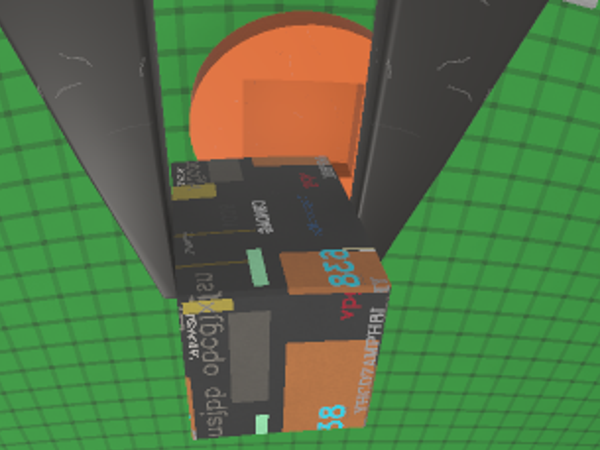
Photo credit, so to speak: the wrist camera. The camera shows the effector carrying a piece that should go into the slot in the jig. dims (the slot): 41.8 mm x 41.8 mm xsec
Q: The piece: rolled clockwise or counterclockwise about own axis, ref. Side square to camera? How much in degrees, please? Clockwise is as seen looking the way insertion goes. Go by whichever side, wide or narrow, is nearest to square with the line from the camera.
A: 11 degrees clockwise
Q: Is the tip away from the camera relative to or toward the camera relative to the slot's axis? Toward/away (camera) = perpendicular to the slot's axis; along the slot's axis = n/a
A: Toward
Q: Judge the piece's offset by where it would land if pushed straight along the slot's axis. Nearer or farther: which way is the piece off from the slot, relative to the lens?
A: Nearer
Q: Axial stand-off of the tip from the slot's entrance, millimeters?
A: 76.5 mm
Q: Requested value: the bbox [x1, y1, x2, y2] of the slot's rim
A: [242, 79, 365, 177]
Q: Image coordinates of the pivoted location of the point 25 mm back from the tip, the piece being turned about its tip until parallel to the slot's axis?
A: (254, 277)
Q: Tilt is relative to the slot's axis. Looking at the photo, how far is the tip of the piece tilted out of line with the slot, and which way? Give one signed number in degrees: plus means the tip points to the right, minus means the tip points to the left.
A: -5°
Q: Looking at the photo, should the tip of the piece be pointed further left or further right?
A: It should be pointed further right.
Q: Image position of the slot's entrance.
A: (300, 130)
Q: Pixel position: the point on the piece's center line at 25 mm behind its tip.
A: (261, 268)
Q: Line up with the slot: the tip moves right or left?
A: Right
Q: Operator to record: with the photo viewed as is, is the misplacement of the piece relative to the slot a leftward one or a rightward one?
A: Leftward
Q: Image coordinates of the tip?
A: (249, 219)
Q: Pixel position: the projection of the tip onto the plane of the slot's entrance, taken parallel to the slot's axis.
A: (241, 105)
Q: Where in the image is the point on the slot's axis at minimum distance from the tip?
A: (327, 249)
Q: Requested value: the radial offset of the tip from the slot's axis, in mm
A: 23.8
